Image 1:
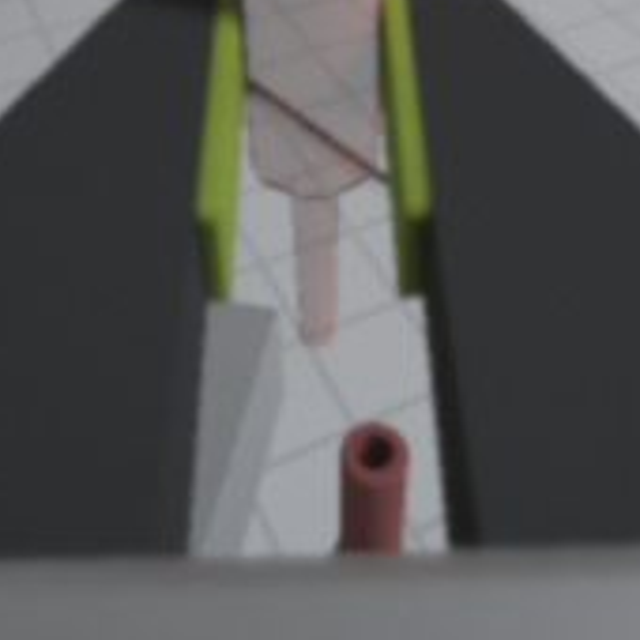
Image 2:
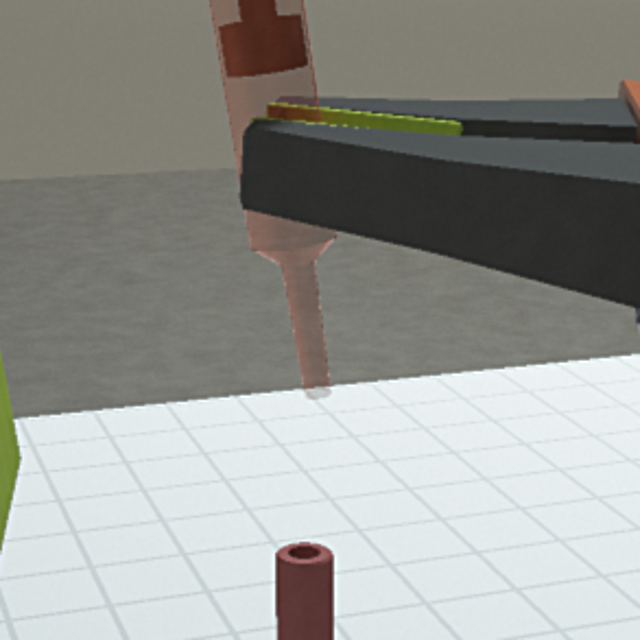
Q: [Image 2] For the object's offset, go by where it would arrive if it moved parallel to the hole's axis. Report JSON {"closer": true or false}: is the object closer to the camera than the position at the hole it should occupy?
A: {"closer": true}
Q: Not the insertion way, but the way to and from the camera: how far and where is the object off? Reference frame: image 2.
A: 7.0 mm too close to the camera
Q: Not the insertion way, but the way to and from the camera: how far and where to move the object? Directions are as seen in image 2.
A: 7.0 mm farther from the camera
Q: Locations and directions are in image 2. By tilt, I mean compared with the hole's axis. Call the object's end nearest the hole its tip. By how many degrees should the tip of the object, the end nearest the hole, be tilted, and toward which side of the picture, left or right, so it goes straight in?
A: 8° to the left
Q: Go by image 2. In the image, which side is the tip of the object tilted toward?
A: Right
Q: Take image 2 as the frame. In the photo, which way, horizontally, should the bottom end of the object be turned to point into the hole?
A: Left
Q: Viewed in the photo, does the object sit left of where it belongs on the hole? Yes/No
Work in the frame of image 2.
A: No
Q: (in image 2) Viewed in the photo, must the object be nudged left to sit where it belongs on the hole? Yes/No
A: Yes
